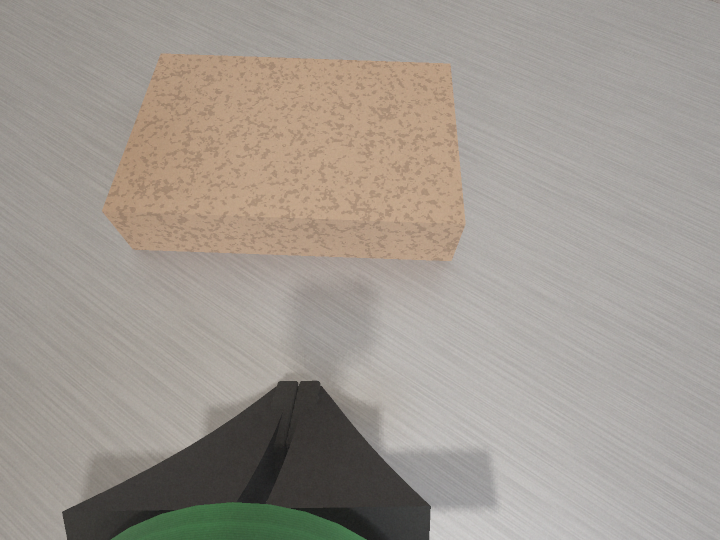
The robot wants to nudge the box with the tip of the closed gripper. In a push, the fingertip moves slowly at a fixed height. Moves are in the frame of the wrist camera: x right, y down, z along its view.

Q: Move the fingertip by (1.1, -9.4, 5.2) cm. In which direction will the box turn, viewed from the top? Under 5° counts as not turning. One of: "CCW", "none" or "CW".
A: CCW
